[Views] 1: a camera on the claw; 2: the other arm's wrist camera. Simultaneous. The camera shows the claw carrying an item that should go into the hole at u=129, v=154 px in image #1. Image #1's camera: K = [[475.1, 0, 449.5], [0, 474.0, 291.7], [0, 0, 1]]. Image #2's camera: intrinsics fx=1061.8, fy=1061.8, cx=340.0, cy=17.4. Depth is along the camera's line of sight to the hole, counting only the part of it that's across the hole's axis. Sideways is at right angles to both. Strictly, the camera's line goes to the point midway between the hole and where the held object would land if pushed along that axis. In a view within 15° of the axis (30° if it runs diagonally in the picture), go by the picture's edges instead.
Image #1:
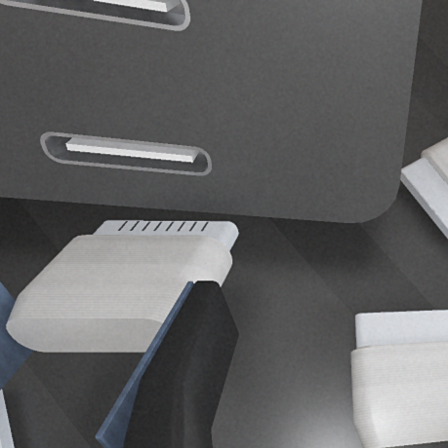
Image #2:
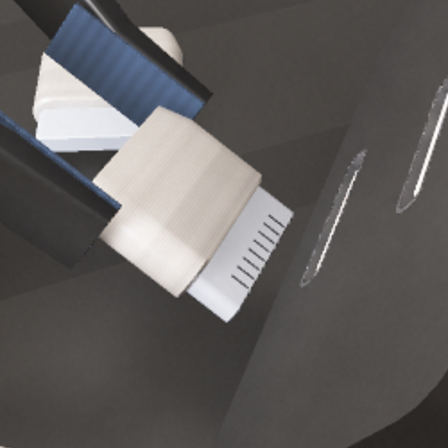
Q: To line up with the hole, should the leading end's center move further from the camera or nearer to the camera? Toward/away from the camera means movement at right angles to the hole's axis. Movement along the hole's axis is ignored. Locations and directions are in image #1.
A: nearer
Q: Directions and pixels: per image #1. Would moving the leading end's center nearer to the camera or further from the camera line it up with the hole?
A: nearer
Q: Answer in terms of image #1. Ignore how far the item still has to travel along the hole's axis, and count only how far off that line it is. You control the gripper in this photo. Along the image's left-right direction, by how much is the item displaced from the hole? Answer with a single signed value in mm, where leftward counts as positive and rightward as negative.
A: -13.3 mm
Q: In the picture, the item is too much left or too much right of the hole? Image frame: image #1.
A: Too much right
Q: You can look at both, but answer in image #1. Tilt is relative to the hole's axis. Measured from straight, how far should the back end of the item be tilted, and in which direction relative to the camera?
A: 6°, toward the camera
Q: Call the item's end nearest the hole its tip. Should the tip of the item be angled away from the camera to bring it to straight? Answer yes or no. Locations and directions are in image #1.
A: yes
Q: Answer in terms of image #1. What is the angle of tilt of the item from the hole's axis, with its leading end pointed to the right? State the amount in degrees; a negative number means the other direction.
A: 4
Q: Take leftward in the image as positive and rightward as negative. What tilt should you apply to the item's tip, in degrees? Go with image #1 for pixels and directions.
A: 4°
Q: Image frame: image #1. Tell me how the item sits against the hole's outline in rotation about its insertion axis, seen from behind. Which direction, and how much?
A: Counterclockwise, 9 degrees
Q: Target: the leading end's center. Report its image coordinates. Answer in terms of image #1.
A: (172, 228)
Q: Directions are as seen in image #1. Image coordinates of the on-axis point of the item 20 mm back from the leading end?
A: (126, 290)
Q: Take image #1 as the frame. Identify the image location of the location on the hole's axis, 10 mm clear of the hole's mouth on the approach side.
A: (109, 178)
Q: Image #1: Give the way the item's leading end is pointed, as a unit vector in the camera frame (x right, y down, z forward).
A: [-0.02, -0.67, 0.74]
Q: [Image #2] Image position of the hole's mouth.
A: (335, 214)
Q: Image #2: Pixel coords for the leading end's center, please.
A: (262, 265)
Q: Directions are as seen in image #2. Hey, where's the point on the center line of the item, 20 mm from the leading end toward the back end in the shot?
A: (170, 193)
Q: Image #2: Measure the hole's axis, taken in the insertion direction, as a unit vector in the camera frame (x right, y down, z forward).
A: [0.80, 0.58, 0.15]
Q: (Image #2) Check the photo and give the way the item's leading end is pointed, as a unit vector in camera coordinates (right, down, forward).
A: [0.78, 0.62, 0.04]
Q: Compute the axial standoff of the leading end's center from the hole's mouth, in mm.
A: 3.7
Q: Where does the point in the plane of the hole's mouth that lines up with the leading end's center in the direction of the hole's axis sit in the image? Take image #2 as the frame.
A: (280, 277)
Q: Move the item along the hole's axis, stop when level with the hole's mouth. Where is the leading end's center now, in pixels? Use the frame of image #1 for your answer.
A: (177, 219)
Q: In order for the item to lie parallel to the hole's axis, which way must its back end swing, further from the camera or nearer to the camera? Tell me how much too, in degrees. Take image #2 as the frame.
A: 6° nearer
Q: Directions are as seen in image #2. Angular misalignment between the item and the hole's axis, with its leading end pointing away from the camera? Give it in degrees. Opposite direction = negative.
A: -6
